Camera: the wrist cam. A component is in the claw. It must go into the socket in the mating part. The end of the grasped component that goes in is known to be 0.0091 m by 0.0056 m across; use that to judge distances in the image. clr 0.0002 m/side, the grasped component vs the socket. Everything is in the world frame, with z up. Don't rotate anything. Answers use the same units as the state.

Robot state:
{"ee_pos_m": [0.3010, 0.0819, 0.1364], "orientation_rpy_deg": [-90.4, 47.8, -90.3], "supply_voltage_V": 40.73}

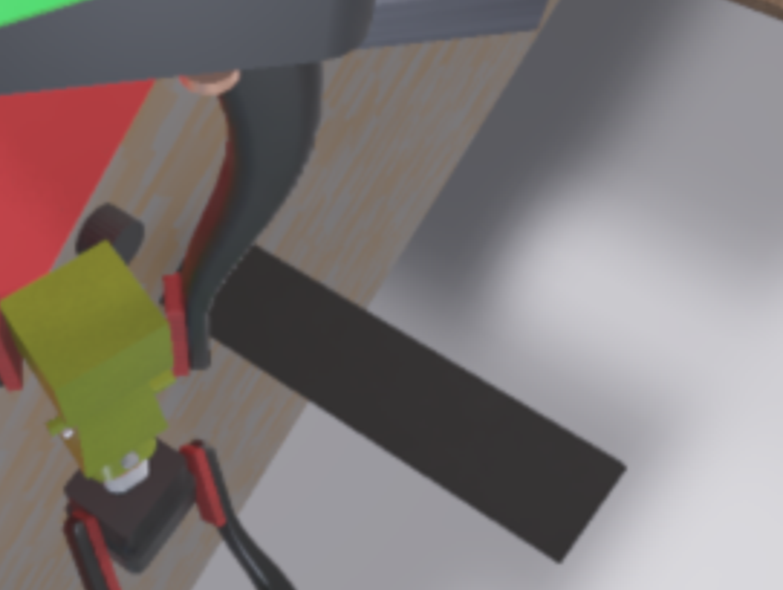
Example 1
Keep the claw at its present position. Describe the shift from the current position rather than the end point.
[0.0000, 0.0000, 0.0000]

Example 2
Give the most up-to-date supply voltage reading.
40.73 V
